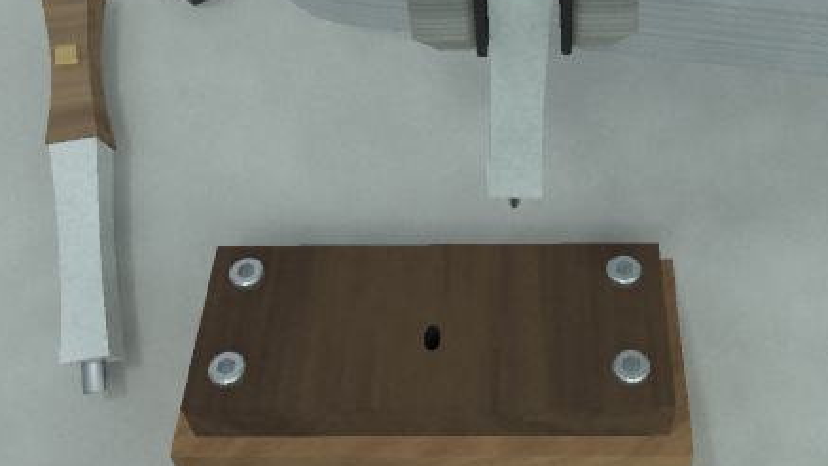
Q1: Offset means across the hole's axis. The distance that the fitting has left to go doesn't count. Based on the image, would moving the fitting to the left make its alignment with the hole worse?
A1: No

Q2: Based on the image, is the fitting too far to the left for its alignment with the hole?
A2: No

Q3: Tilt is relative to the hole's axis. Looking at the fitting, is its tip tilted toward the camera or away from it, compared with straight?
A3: away

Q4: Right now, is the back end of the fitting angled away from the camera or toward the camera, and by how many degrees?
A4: Toward the camera, 2 degrees

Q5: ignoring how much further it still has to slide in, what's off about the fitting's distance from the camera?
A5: it's too far

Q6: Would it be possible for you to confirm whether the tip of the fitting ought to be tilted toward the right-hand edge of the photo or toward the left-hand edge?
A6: It ought to be tilted toward the right-hand edge.
